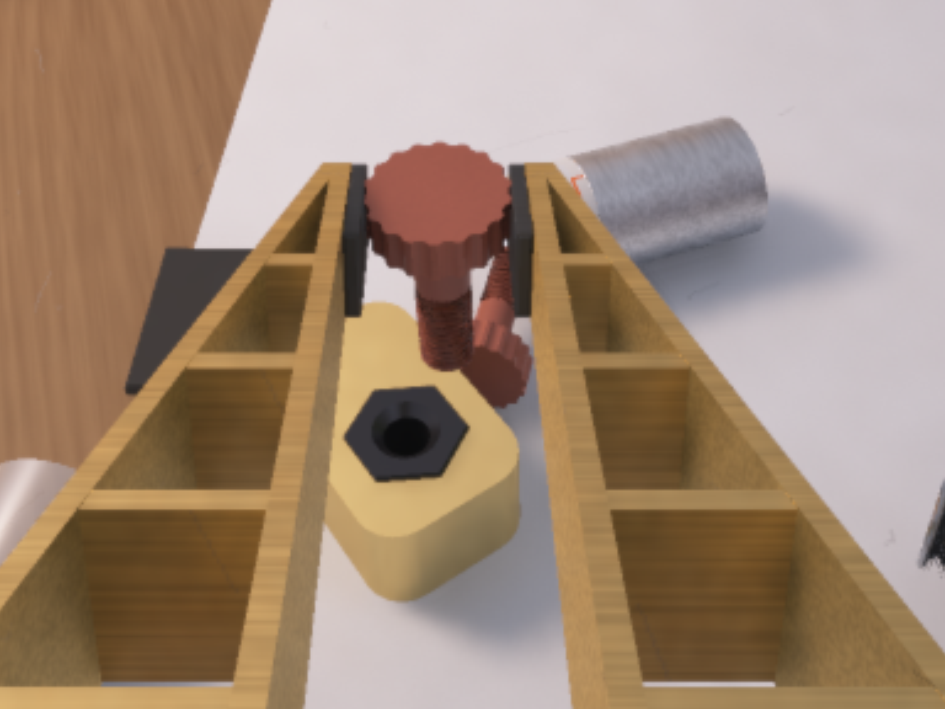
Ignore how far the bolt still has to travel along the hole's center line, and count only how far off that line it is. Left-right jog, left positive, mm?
7 mm
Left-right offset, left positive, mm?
-7 mm
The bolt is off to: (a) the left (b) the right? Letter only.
b
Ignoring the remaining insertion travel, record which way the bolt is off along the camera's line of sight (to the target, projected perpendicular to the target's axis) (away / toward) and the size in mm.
Toward, 19 mm
